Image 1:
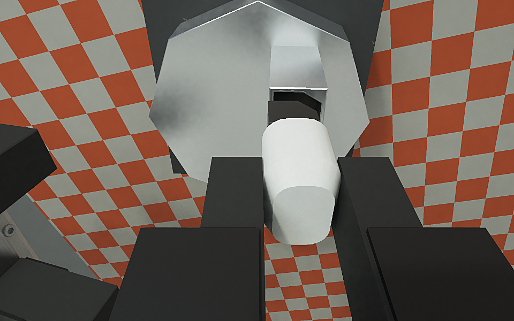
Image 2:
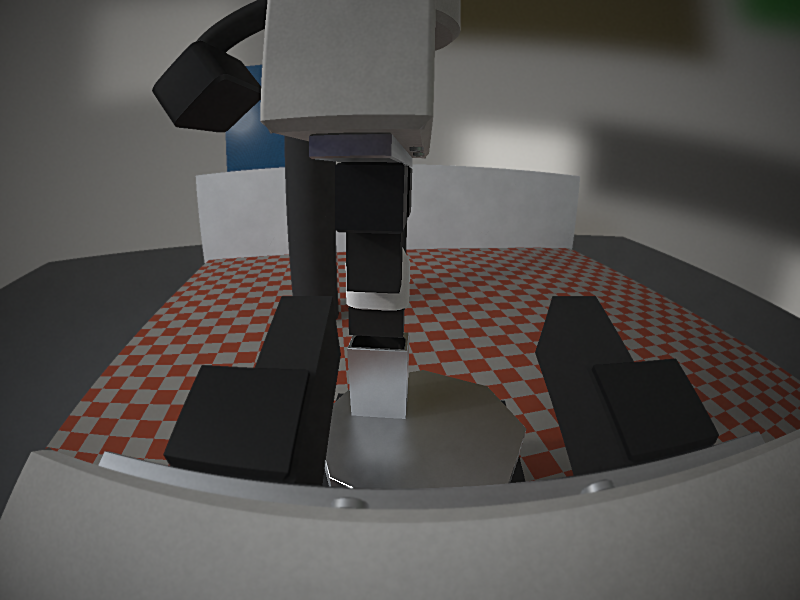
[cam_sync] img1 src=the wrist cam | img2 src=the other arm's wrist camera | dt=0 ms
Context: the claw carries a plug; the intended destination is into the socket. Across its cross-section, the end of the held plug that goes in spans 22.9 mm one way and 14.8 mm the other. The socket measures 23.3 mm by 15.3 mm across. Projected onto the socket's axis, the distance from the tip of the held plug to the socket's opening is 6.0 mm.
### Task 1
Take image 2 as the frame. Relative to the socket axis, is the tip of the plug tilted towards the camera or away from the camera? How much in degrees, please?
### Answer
towards, 3°
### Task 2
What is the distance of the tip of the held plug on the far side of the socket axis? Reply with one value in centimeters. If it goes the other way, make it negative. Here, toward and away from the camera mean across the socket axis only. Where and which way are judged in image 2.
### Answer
-0.18
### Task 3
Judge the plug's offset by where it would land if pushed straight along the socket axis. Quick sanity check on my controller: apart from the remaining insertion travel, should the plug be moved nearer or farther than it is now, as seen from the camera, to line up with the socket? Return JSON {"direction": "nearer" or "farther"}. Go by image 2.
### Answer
{"direction": "farther"}
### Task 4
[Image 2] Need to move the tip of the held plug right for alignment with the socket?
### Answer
yes
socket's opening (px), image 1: (295, 124)
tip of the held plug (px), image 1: (290, 132)
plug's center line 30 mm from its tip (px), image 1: (299, 199)
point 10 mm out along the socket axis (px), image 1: (296, 141)
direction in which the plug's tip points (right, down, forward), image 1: [0.00, -0.61, 0.79]
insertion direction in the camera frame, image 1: [0.05, -0.60, 0.80]
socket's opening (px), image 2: (379, 339)
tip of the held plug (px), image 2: (377, 329)
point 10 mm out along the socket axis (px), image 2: (379, 319)
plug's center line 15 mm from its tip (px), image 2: (378, 297)
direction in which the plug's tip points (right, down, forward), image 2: [-0.03, 0.94, 0.33]
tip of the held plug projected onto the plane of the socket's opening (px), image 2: (377, 341)
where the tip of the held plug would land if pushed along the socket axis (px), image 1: (290, 123)
